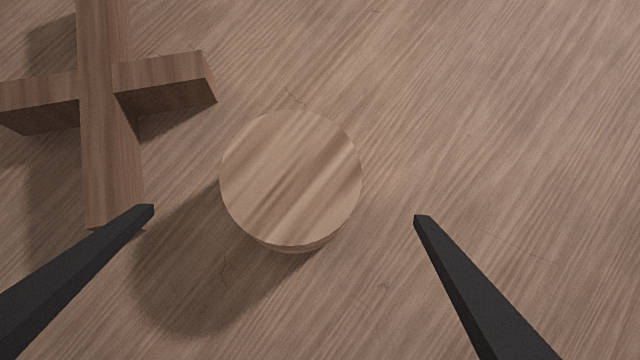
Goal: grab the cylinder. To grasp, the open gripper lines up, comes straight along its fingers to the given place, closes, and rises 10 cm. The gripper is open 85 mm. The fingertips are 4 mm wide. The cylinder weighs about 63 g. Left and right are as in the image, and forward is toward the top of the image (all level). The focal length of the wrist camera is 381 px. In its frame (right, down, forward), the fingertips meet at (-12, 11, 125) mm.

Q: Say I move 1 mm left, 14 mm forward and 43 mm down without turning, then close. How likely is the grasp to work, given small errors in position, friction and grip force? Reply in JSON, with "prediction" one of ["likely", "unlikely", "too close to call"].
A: {"prediction": "likely"}

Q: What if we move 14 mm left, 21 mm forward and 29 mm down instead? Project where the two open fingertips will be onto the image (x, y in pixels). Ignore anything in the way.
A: (152, 173) and (357, 181)

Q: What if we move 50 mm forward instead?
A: (170, 72) and (404, 82)

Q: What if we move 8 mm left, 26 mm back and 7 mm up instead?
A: (104, 291) and (397, 302)

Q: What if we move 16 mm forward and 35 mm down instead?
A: (191, 187) and (389, 196)

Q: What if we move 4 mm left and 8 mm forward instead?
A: (143, 184) and (398, 194)

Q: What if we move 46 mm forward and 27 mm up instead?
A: (136, 34) and (426, 47)
